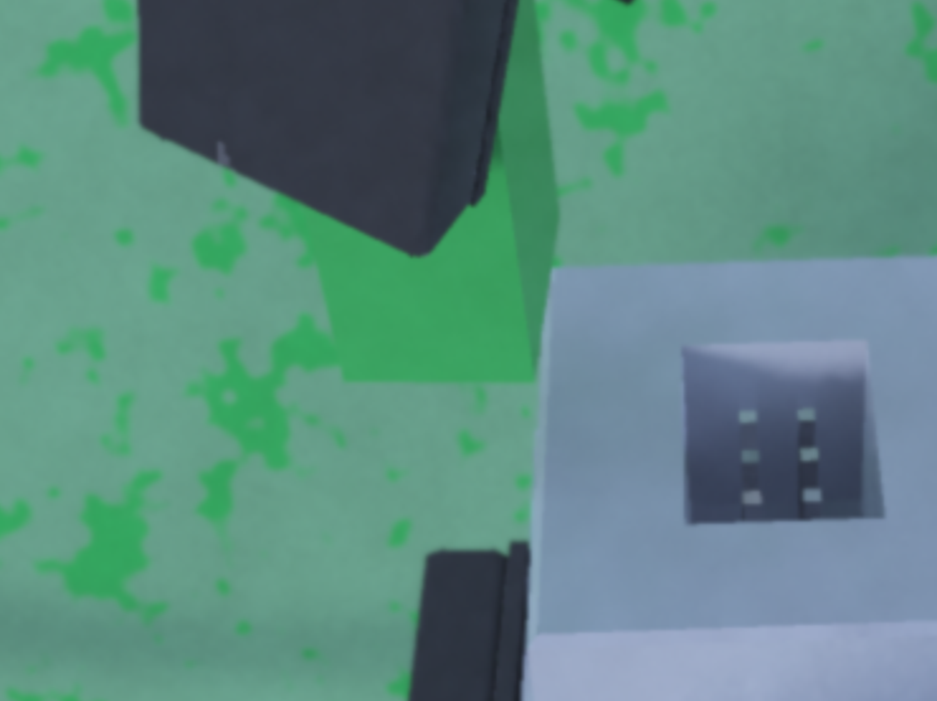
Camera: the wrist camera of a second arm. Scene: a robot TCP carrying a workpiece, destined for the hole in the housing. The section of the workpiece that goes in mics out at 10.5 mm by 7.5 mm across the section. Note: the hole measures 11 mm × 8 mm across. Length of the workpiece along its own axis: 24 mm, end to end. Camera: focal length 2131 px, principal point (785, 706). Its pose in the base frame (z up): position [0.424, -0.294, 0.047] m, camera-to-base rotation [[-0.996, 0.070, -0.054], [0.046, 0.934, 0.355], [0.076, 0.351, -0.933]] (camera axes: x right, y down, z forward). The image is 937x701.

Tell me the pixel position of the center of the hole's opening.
(779, 428)

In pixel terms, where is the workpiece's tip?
(456, 300)

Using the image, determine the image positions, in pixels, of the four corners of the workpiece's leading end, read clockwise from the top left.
(384, 219), (561, 220), (535, 388), (344, 387)

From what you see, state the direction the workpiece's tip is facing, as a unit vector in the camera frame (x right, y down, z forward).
[0.01, 0.64, 0.77]

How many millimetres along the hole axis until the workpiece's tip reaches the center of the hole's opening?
5 mm

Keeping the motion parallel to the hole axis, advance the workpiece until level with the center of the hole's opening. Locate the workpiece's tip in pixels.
(470, 390)

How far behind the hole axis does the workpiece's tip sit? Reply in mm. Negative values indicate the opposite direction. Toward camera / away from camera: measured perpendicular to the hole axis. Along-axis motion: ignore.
4

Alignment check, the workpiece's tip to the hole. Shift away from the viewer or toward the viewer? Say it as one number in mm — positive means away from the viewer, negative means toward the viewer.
-4

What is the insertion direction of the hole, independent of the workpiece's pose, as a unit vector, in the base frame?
[0.00, 0.88, -0.48]

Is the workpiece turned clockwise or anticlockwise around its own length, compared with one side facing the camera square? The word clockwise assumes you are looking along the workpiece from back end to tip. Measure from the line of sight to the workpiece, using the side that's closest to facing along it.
clockwise

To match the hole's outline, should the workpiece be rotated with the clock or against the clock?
against

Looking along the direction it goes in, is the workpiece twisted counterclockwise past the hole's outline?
No.

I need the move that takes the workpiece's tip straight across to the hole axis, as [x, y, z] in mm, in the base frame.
[-12.8, 1.7, 3.2]

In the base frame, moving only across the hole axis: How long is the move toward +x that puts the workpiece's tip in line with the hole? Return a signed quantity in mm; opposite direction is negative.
-13

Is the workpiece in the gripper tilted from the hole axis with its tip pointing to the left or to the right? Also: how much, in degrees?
right, 1°

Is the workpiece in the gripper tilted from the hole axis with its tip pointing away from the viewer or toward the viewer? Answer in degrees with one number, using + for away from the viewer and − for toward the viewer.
1

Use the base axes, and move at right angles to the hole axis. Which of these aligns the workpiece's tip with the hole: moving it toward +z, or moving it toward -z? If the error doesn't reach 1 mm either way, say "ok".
+z

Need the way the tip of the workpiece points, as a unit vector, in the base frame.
[-0.01, 0.87, -0.49]
